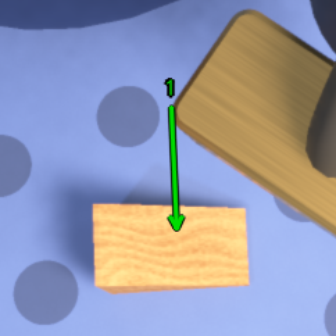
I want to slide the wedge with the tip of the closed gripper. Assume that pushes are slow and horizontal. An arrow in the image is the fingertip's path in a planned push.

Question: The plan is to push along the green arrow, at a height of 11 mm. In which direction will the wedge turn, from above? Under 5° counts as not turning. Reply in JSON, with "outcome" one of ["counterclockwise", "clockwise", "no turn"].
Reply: {"outcome": "clockwise"}
